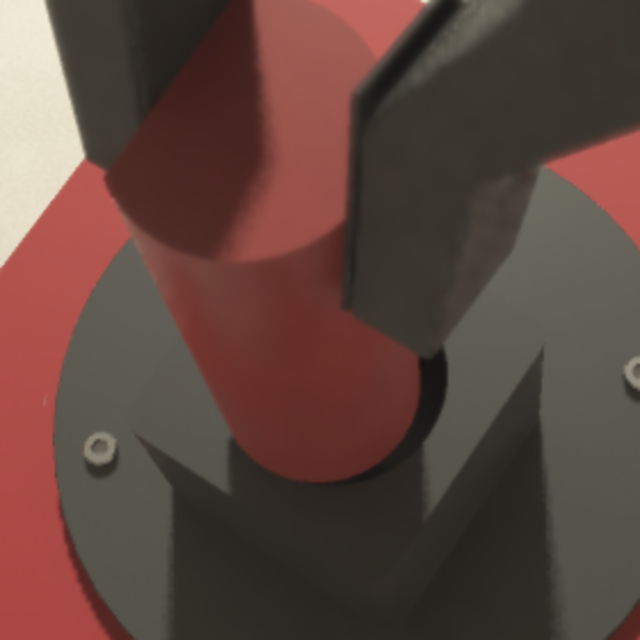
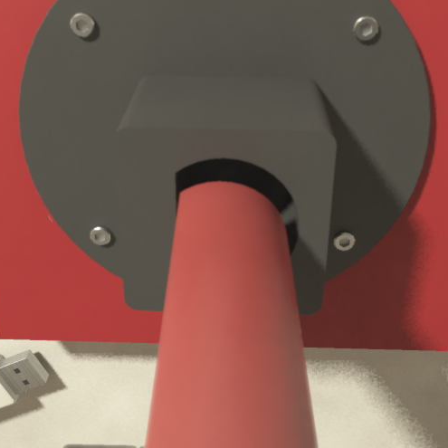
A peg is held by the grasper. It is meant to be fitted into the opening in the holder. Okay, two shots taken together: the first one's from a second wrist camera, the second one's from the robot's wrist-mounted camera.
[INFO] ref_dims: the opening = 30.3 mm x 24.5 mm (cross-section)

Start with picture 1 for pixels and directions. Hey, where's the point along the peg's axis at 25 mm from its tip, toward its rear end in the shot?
[300, 321]
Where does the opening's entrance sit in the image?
[334, 376]
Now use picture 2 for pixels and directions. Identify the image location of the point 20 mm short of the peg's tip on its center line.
[218, 301]
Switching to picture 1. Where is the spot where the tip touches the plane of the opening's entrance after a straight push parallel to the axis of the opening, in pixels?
[320, 388]
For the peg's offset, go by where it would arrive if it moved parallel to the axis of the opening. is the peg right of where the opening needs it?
no
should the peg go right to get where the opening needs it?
yes
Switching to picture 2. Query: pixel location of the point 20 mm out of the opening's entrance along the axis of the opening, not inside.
[220, 284]
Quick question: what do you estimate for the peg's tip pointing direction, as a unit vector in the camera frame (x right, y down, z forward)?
[0.01, -0.45, 0.89]
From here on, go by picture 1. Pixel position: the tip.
[319, 385]
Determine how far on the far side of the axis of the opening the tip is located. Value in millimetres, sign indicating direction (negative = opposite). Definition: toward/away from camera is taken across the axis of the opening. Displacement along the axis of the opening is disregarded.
-1.0
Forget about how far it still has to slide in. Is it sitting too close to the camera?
Yes
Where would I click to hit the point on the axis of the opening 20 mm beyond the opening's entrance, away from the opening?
[319, 323]
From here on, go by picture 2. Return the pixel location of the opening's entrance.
[223, 227]
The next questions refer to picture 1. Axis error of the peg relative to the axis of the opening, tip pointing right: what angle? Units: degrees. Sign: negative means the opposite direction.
-0.4
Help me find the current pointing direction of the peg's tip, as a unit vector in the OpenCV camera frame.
[0.10, 0.28, 0.96]
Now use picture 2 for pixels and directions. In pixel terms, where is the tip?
[220, 241]
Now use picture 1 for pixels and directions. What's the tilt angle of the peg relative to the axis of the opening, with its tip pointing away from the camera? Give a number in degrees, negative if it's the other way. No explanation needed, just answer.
1.3
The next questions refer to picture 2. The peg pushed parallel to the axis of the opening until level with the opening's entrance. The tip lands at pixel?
[220, 237]
